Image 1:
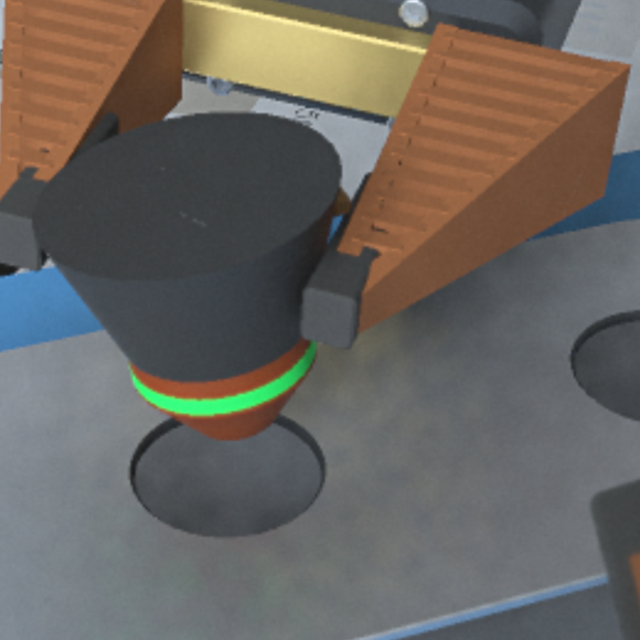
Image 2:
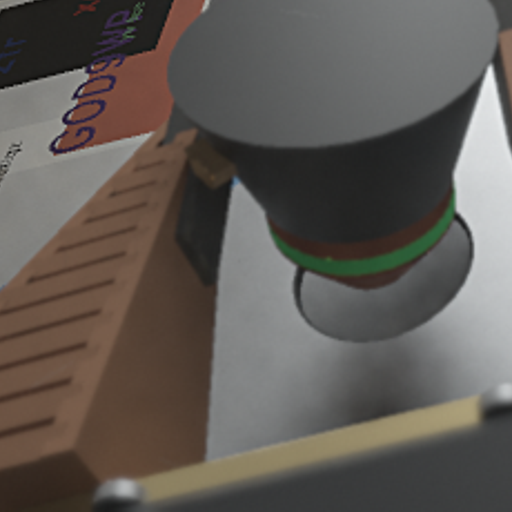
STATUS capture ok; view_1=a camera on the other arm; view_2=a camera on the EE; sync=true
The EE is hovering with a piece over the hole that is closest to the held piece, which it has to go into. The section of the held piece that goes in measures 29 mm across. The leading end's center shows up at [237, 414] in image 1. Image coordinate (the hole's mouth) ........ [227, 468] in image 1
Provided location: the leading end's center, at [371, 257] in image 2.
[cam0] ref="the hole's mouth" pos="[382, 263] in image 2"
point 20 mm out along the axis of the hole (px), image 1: [225, 372]
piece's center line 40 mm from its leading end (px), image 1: [188, 200]
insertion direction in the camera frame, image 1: [-0.01, 0.74, 0.68]
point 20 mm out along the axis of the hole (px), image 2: [344, 174]
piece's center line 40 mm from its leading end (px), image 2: [332, 48]
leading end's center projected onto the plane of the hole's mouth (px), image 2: [384, 287]
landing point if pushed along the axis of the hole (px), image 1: [237, 447]
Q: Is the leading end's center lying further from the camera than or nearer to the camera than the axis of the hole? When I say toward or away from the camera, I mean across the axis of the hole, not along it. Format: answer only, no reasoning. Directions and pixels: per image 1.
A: further
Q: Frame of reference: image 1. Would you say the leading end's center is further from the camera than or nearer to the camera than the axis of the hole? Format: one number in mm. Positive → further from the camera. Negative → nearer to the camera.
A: +5.1
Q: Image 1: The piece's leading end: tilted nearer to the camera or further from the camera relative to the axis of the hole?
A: nearer
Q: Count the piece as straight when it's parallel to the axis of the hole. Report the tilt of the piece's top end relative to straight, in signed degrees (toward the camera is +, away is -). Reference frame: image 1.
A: -3°
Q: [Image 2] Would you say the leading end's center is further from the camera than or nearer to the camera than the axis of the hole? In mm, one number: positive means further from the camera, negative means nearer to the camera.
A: -5.2
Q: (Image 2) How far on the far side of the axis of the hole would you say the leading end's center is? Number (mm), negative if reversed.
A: -5.2
